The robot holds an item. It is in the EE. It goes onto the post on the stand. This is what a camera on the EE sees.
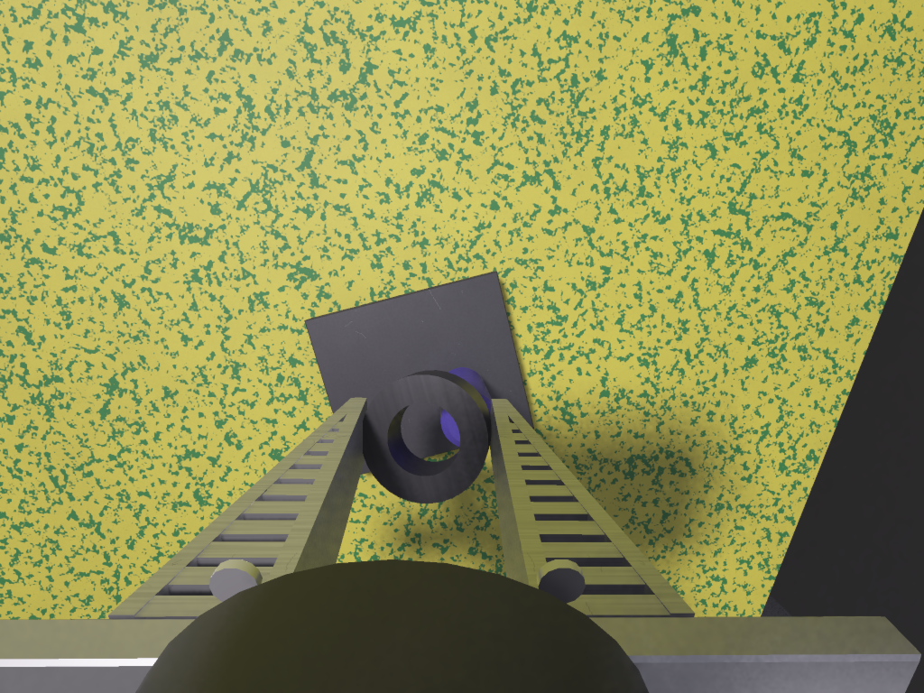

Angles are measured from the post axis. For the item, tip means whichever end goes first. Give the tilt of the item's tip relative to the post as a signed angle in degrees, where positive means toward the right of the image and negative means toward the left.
+10°
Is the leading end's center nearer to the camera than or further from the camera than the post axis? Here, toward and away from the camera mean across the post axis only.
Nearer
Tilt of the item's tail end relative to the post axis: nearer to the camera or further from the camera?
Nearer
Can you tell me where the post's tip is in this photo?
(470, 422)
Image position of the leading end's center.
(433, 428)
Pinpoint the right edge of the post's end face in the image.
(492, 419)
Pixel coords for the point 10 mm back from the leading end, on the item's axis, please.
(425, 436)
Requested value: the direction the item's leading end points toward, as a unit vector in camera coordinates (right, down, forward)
[0.13, -0.04, 0.99]
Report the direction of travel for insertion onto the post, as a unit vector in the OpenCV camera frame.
[-0.06, -0.15, 0.99]
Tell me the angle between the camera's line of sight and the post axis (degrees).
18°
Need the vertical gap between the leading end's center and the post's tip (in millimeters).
6.6 mm
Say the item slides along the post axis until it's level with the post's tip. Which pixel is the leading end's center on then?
(433, 421)
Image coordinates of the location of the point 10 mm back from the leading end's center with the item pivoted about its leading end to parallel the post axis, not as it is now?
(433, 441)
